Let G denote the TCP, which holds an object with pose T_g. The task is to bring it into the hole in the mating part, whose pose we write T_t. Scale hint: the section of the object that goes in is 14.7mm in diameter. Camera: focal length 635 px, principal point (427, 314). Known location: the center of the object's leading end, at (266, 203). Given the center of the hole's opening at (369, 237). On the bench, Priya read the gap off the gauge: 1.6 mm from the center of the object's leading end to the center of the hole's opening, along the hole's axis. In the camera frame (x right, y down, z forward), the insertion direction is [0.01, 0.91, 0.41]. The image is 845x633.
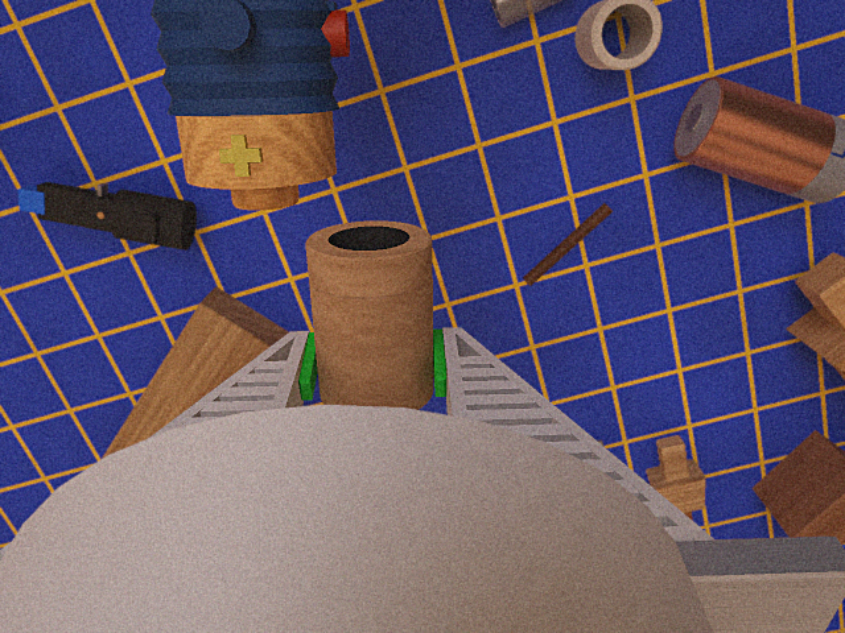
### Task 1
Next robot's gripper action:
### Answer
Tilt the object's back end 2.0° toward the camera, pivoting on its leading end. Shift the object 20.4 mm right and 25.7 mm toward the camera. Then guide it straight in.
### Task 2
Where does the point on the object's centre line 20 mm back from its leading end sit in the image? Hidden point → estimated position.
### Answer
(255, 110)
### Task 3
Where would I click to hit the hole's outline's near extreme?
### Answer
(373, 250)
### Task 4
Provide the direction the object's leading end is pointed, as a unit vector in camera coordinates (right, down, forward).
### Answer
[0.02, 0.92, 0.38]
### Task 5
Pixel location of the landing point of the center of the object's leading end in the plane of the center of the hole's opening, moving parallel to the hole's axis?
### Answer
(267, 210)
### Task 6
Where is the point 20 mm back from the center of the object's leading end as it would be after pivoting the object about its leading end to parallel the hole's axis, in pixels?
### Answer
(255, 110)
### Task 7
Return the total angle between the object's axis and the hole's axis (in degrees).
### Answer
2.0
